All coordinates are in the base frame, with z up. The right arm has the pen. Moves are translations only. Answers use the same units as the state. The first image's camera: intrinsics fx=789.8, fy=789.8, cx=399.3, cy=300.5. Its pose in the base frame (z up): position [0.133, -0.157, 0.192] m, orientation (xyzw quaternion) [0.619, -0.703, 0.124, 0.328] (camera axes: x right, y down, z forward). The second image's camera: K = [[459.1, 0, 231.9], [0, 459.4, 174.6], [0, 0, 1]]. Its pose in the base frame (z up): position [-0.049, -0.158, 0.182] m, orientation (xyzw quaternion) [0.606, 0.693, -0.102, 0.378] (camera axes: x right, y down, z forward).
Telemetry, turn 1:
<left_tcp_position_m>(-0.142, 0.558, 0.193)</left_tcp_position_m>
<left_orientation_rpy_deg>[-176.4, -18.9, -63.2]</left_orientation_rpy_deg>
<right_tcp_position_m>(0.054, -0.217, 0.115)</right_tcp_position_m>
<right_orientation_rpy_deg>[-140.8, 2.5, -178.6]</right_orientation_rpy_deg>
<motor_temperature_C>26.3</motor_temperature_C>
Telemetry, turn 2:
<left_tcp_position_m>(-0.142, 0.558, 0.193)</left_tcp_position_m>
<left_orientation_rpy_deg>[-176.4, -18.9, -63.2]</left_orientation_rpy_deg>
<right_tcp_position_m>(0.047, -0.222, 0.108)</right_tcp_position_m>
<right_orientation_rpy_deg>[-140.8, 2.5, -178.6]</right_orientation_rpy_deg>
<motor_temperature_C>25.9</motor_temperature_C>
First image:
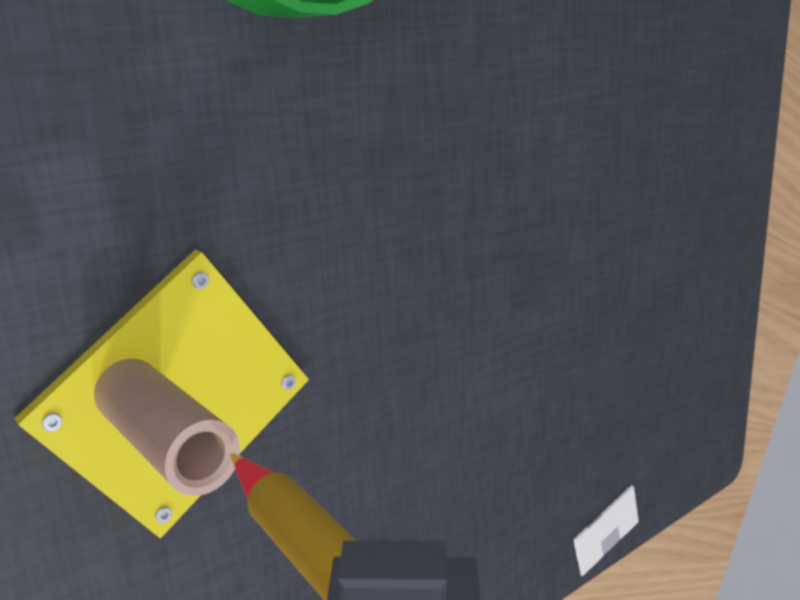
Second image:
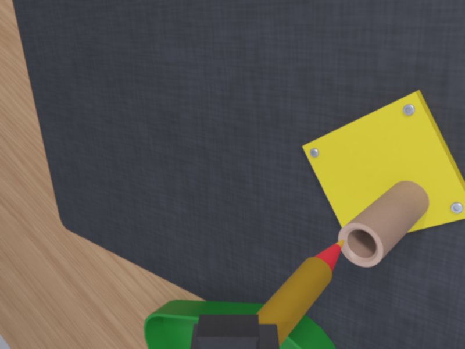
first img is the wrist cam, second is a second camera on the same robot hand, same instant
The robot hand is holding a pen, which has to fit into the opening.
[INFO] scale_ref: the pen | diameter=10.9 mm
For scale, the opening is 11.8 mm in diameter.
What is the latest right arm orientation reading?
[-140.8, 2.5, -178.6]

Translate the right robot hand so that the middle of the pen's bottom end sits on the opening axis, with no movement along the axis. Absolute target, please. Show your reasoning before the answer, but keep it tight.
Now at (0.047, -0.222, 0.108)
Move by (0.001, 0.006, 0.000)
x: 0.047 + 0.001 = 0.048
y: -0.222 + 0.006 = -0.216
z: 0.108 + 0.000 = 0.108
Final answer: (0.048, -0.216, 0.108)

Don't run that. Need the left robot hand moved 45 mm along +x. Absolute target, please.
(-0.097, 0.558, 0.193)
